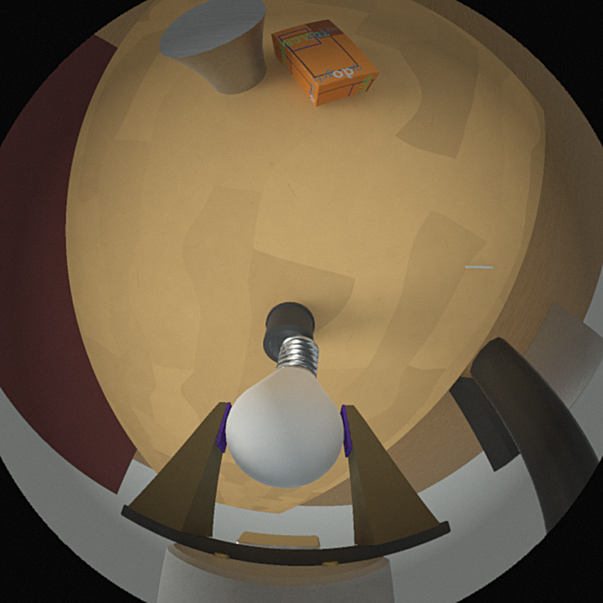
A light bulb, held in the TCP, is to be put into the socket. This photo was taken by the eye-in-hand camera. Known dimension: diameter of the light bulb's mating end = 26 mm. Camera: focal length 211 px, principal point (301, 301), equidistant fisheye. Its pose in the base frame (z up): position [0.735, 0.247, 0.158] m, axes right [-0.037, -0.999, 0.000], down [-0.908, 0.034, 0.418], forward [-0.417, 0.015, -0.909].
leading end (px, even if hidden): (300, 348)
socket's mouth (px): (288, 346)
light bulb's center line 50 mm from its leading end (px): (288, 416)
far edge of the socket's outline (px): (288, 360)
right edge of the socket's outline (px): (307, 347)
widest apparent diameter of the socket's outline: 38 px
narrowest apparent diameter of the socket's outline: 30 px
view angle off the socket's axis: 37°
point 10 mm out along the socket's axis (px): (287, 355)
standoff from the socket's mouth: 0.0027 m
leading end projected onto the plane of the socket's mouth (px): (300, 346)

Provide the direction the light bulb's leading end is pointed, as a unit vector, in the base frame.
[0.17, -0.13, -0.98]

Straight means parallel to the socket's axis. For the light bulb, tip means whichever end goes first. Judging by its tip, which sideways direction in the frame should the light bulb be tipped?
Left

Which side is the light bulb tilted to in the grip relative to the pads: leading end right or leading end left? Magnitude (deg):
right, 7°

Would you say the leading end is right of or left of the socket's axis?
right

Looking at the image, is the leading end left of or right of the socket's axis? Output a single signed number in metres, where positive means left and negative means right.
-0.0083

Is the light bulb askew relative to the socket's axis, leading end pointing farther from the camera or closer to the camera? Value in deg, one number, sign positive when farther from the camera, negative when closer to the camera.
-10

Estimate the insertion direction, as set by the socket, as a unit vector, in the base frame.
[0.00, 0.00, -1.00]
